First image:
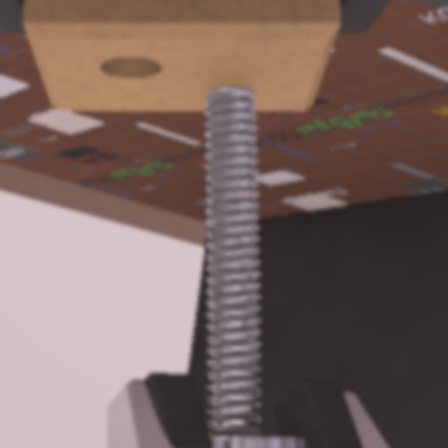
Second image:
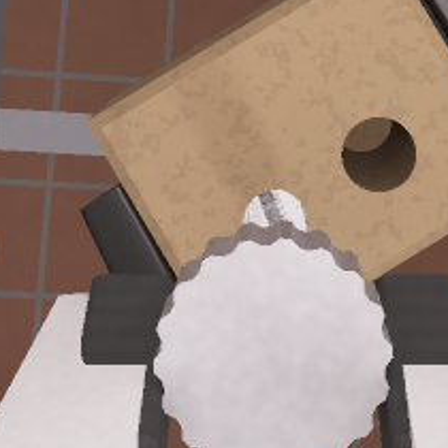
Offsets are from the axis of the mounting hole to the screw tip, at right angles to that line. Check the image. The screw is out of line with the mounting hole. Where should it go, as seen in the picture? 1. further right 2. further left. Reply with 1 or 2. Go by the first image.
2
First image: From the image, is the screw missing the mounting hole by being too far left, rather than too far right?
No
